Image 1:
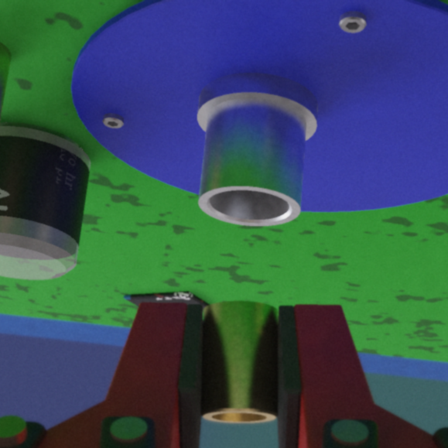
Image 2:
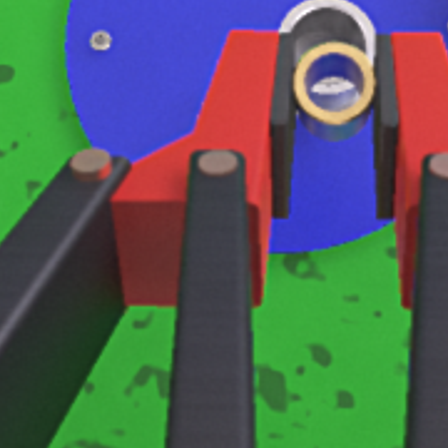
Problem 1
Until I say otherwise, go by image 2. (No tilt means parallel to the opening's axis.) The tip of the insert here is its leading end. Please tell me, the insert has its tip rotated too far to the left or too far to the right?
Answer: Too far to the right.
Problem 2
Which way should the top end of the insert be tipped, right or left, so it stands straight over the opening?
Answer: It should be tipped right.
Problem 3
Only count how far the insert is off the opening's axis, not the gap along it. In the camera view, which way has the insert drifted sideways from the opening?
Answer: To the left
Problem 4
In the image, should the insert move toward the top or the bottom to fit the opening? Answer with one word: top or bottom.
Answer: top
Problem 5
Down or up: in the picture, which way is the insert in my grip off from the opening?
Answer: down
